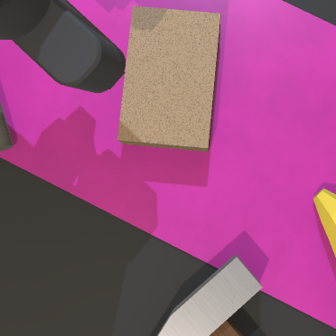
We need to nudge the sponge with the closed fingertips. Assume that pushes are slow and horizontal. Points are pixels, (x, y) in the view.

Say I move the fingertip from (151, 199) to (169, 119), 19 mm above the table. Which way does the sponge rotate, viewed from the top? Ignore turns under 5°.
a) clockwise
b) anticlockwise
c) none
c
